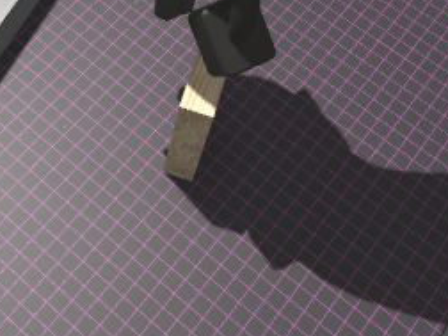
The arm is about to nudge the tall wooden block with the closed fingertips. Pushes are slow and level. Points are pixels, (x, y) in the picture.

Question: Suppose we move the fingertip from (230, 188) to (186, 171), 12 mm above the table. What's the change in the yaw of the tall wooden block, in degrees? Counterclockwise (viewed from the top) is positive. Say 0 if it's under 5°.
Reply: -27
